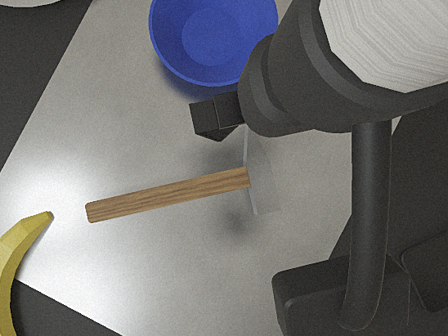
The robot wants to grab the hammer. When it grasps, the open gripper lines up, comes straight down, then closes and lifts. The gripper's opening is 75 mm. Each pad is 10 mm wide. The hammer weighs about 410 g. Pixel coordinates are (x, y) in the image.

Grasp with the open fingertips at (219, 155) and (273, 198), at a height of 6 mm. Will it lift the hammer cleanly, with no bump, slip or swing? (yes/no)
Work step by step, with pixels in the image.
Way in: a finger hits the hammer at (278, 198).
Answer: no
